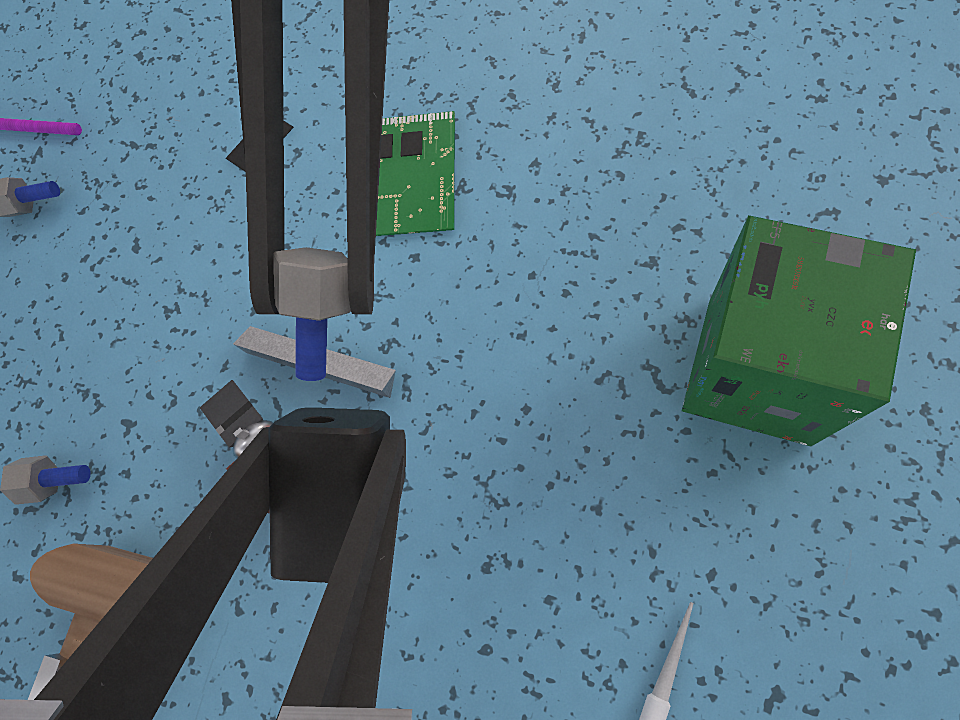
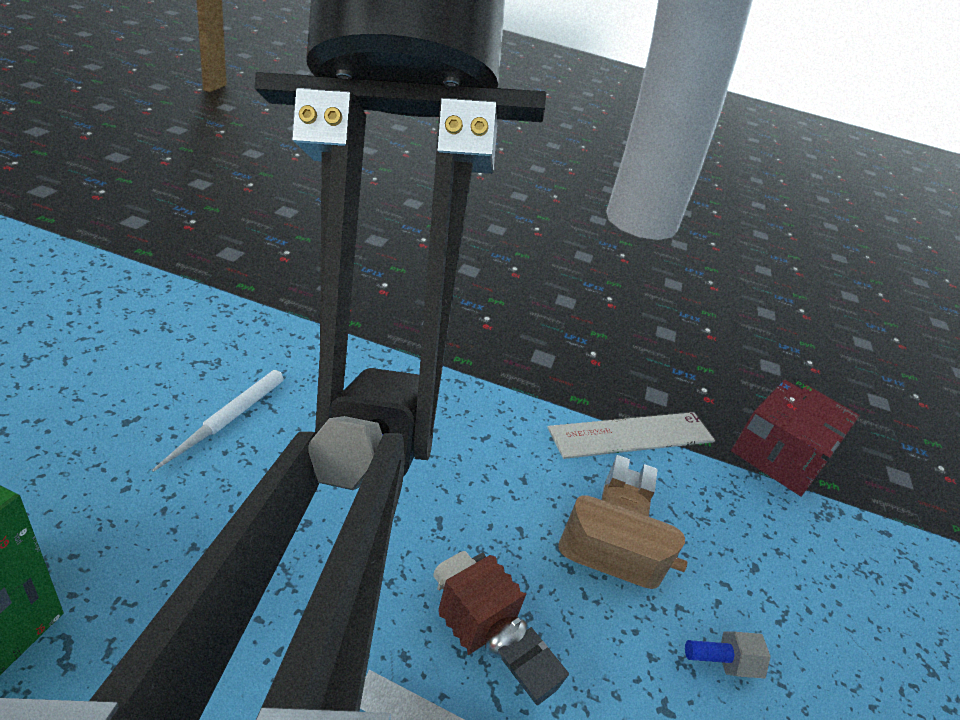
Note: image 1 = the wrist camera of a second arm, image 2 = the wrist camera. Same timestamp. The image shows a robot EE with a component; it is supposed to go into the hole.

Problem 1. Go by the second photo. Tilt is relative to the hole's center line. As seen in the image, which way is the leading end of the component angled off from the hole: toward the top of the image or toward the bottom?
bottom
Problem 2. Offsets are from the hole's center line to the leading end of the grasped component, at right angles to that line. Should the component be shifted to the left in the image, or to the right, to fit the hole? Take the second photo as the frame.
It should be shifted to the left.
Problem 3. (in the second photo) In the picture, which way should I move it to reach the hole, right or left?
left
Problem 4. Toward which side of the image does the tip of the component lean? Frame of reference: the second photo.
Right
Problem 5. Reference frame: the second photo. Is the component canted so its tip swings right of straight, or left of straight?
Right
